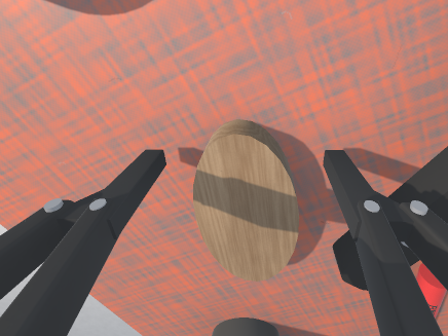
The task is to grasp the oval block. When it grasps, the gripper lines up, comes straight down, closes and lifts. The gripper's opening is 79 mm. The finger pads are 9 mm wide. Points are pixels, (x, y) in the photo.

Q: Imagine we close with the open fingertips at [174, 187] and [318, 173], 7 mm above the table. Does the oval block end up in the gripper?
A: Yes.
